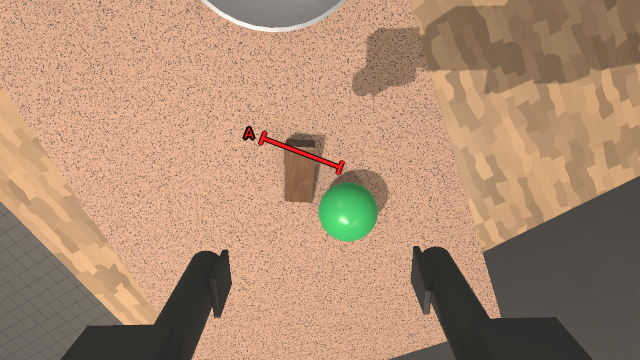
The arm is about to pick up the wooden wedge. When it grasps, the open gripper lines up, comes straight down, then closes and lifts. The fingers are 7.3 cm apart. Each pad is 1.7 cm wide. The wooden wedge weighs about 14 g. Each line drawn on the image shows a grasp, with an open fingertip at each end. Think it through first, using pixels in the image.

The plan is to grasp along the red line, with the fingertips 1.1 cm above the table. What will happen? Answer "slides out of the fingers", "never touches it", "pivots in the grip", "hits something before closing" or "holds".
Open fingertips: (262, 138) and (340, 167)
Way in: a finger hits the ball at (349, 188).
Answer: hits something before closing
